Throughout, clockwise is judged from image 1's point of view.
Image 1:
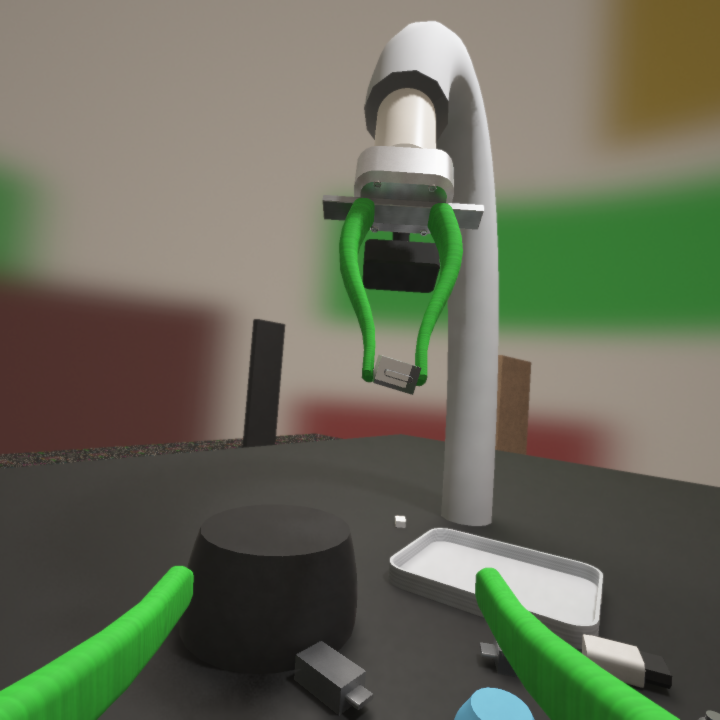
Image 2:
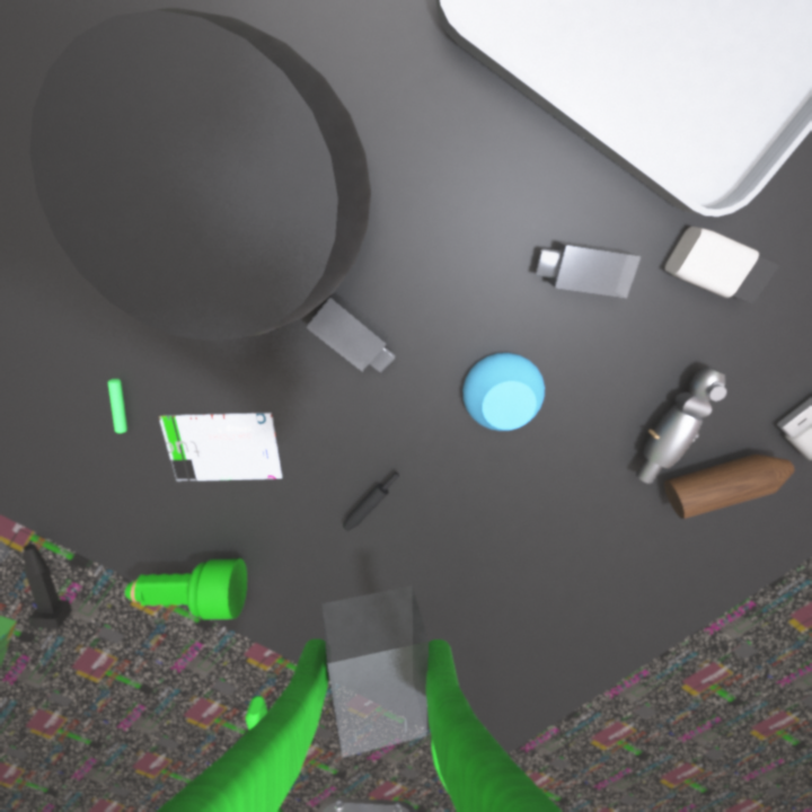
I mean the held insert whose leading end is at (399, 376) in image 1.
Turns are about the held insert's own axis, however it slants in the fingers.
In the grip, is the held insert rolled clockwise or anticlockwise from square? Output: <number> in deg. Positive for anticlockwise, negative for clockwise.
-13
